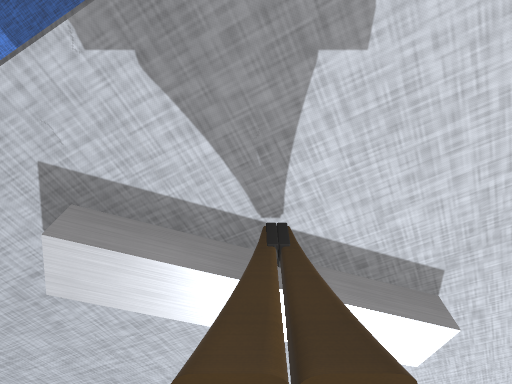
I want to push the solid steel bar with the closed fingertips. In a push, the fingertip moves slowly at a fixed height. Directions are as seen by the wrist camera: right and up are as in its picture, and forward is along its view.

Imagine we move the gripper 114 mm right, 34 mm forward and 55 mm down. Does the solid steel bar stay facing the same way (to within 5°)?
Yes

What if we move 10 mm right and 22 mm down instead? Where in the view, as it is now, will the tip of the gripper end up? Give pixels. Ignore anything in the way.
(295, 278)

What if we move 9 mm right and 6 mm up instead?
(293, 220)
